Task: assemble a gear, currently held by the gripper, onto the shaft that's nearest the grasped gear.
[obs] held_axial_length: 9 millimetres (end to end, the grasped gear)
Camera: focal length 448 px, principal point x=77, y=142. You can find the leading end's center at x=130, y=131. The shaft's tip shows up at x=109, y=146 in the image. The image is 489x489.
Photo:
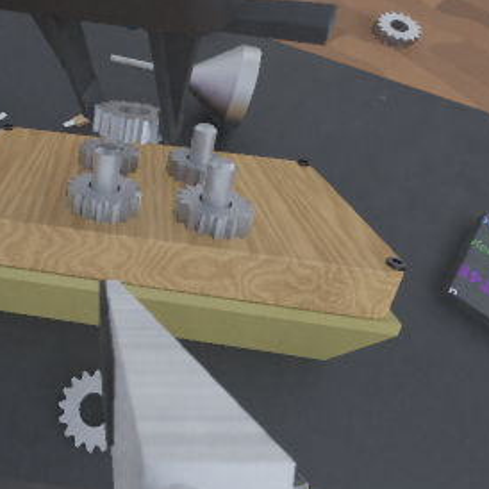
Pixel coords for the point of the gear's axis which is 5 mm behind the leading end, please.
x=132, y=120
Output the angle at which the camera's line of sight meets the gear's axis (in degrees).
74°
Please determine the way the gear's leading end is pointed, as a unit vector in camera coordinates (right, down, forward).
[-0.10, 0.95, 0.31]
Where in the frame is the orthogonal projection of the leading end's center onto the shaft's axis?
x=110, y=132
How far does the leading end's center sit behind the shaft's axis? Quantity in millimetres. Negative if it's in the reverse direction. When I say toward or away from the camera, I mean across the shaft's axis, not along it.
3.8
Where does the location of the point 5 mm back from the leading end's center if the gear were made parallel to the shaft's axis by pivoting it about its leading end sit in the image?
x=132, y=120
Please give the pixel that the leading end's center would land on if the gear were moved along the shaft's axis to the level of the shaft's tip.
x=128, y=145
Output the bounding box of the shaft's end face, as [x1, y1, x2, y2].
[100, 143, 118, 149]
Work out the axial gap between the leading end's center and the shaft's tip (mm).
6.2 mm
